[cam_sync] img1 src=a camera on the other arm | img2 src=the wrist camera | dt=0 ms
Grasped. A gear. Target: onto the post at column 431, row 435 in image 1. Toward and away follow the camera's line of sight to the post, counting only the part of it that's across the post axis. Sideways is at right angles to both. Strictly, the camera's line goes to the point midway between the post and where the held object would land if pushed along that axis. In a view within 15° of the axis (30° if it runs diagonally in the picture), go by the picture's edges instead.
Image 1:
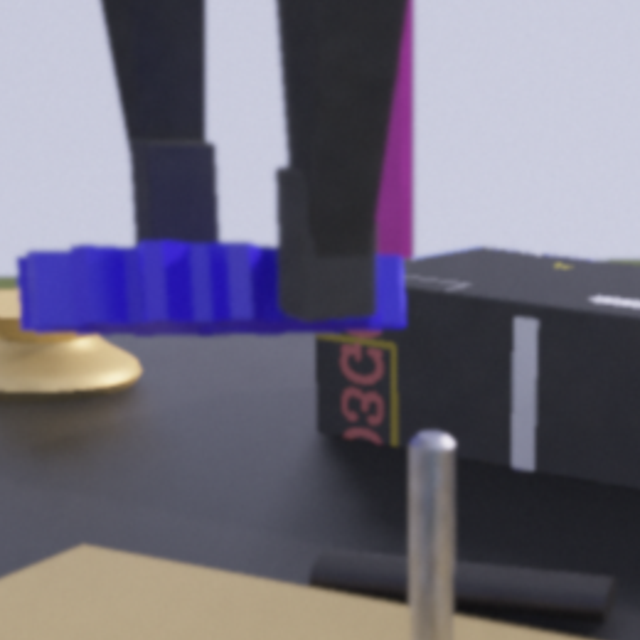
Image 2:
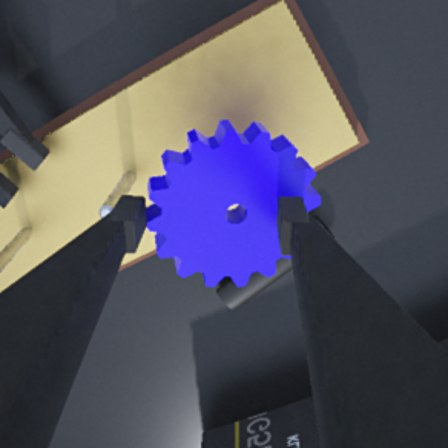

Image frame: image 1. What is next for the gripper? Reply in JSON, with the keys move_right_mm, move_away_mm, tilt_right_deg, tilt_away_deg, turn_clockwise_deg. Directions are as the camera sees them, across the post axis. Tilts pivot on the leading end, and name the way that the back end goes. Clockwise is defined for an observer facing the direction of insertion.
{"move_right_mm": 26.0, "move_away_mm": -31.4, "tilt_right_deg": 2, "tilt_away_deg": -14, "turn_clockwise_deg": 0}

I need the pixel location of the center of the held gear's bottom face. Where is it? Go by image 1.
[223, 329]

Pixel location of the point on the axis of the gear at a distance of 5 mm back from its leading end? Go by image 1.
[221, 292]

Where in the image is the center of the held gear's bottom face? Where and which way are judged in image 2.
[229, 199]

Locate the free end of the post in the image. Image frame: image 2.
[106, 214]

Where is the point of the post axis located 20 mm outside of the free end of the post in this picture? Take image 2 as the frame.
[89, 240]

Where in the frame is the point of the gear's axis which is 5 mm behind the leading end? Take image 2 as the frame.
[233, 207]

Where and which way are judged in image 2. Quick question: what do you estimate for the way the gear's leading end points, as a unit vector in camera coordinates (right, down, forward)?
[-0.22, -0.26, 0.94]

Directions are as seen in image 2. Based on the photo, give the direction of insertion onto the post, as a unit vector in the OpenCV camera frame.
[0.00, -0.18, 0.98]

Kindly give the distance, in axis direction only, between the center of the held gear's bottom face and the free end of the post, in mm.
7.0

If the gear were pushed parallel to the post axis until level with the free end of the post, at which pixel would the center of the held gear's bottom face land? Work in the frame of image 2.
[230, 191]

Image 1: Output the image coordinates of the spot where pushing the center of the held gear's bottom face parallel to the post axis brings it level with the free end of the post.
[225, 378]

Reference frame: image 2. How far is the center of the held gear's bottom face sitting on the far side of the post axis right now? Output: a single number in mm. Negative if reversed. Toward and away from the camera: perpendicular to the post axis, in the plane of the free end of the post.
-22.6

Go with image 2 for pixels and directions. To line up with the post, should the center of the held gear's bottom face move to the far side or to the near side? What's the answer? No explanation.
far side

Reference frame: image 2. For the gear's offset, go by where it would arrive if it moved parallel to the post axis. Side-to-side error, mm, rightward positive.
33.9 mm

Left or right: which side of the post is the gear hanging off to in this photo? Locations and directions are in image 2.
right
